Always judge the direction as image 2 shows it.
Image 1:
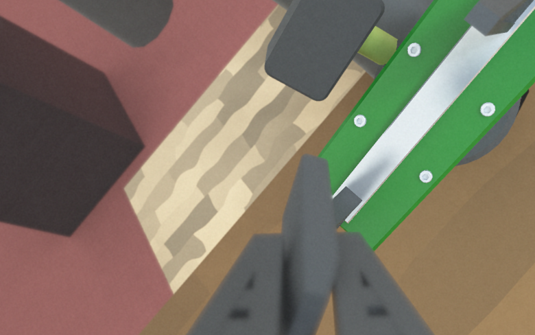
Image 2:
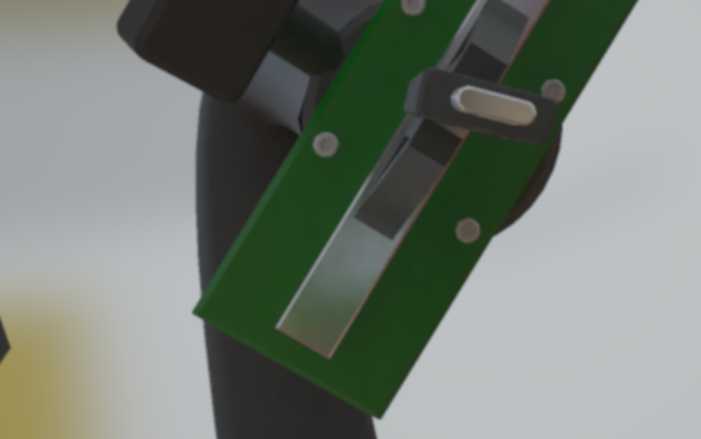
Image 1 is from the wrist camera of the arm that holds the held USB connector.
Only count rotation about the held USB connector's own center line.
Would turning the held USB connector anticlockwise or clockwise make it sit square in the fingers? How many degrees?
Clockwise, 17°
